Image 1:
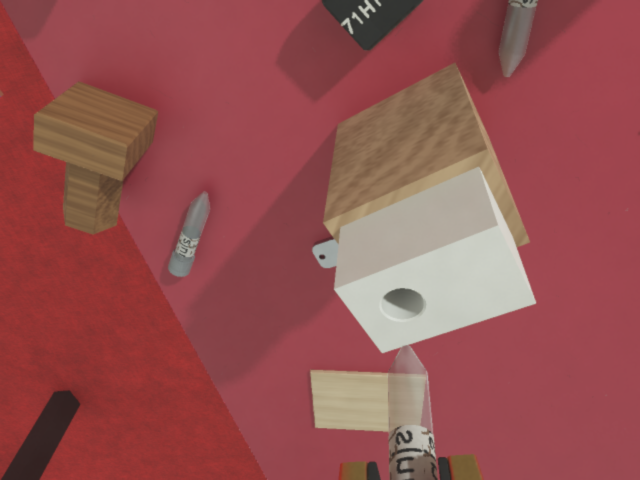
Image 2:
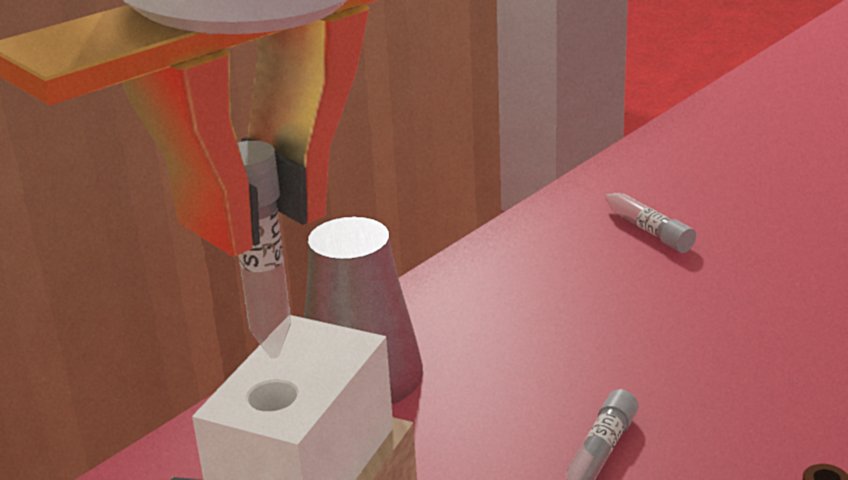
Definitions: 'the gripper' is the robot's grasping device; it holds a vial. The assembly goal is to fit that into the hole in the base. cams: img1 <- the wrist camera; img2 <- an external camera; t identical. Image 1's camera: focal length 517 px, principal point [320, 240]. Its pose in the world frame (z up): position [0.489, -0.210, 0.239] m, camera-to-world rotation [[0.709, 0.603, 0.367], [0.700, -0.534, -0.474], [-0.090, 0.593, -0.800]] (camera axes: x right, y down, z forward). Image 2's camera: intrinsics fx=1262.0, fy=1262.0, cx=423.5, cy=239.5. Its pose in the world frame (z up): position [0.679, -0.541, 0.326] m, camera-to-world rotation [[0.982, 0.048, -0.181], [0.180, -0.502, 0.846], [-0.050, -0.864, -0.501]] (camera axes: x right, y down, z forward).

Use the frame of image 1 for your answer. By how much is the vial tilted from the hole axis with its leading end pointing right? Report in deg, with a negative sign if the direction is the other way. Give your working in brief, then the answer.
Leading end at [406, 348]
30 mm back along its center line: [411, 440]
If it were straight, that would be at [411, 440]
The difference has a component of 0.0 px left
At about 4.11 px/mm, that's 0.0 / 4.11 = 0.0 mm
Its rear end leans asin(0.0 / 30) = 0° that way
=> 0

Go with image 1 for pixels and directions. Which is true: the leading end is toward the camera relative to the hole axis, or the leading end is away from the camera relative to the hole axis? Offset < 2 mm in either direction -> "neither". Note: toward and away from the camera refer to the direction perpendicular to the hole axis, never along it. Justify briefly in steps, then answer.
Image 1: leading end at [406, 348], hole at [402, 305]
Image 2: leading end at [274, 355], hole at [272, 395]
Let g be the gap along the axis, d the offset away from image 1's camera, and s the offset to the right in image 1
s ≈ 0.3 mm
In image 1 it looks 12.4 mm out along the axis: 0.69 g + 0.72 d = 12.4
In image 2 it looks 10.2 mm out along the axis: 0.81 g - 0.51 d + 0.31 s = 10.2
Solving: g = 14.5 mm, d = 3.3 mm
=> Away

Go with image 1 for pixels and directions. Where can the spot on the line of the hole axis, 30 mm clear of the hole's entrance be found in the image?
[406, 383]

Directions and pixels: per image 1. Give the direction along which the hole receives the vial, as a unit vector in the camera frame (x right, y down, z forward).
[0.09, -0.59, 0.80]

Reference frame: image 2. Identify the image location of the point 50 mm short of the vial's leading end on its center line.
[251, 188]

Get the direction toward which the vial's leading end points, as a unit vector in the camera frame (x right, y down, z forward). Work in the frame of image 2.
[0.05, 0.86, 0.50]

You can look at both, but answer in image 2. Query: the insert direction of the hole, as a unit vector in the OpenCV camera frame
[0.05, 0.86, 0.50]

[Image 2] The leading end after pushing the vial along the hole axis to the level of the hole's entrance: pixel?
[280, 399]

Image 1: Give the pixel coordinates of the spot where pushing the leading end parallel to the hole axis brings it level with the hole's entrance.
[404, 312]

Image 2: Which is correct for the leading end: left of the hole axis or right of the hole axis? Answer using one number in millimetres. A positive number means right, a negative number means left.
1.9

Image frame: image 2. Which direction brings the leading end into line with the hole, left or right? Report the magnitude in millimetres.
Left, 1.9 mm
